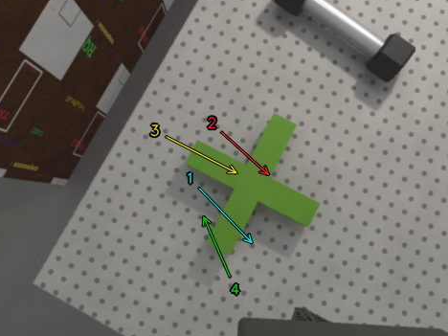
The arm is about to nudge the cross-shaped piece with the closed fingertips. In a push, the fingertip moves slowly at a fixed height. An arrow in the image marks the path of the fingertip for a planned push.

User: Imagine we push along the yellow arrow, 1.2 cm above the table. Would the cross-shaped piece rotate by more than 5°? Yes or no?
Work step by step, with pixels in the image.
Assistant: The push goes from (166, 136) to (236, 172).
In the image, it goes mostly right.
The center of mass is at (251, 183).
The push's line passes through the center of mass.
Pushing right, through the center of mass, slides it with almost no turn.
Answer: No
